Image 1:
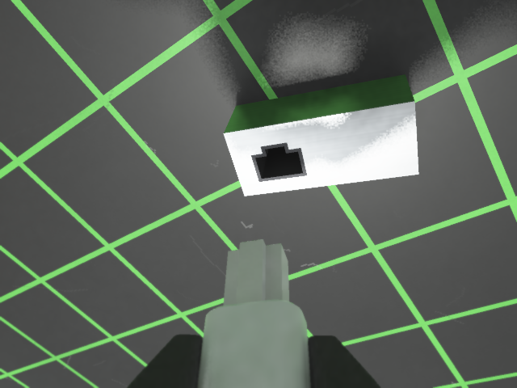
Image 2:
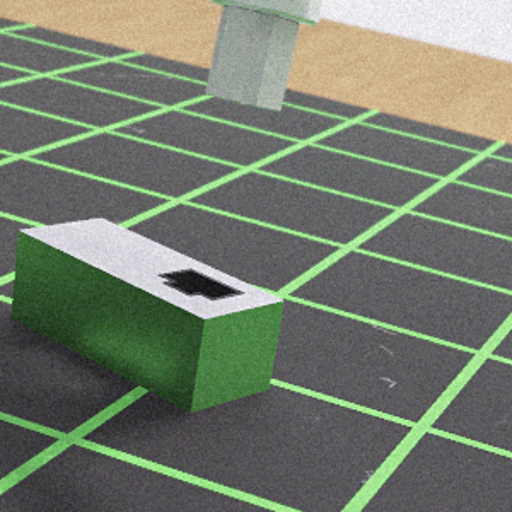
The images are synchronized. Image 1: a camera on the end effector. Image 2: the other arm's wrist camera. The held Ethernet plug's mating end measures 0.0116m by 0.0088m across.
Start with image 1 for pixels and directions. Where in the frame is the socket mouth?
(279, 165)
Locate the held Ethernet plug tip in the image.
(258, 255)
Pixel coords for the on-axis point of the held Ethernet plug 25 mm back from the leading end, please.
(255, 372)
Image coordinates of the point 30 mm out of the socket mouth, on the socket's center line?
(264, 239)
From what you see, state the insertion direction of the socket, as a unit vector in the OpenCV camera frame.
[0.14, -0.59, 0.80]
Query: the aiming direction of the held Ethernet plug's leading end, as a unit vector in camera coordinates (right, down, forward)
[0.02, -0.71, 0.70]
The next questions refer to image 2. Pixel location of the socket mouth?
(201, 284)
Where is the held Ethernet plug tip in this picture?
(242, 103)
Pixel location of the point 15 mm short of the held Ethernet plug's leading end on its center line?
(261, 13)
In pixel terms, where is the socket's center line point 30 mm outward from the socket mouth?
(226, 118)
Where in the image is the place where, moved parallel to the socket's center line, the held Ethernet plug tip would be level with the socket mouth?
(214, 285)
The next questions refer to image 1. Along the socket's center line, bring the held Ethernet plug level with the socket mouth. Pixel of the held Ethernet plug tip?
(275, 172)
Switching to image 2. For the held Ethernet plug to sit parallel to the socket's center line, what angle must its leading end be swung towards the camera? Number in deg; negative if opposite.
-11
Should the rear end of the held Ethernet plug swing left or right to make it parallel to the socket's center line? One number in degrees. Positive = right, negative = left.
-3
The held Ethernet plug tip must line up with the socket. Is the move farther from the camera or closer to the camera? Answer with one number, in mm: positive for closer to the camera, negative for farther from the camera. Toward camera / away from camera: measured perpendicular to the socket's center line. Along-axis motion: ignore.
+0.5
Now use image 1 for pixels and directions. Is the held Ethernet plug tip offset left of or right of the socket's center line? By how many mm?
left, 0.6 mm
